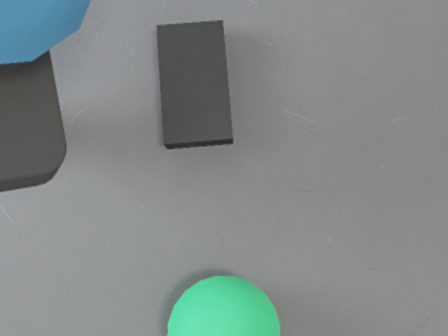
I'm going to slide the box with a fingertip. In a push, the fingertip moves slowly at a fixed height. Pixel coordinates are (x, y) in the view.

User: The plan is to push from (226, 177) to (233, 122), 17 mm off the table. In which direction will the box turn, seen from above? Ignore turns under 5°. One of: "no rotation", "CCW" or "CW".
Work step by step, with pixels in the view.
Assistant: In the view, it goes mostly up.
The center of mass is at (194, 85).
The push's line passes right of the center of mass.
Pushing up, right of the center of mass, turns it counterclockwise.
Answer: CCW
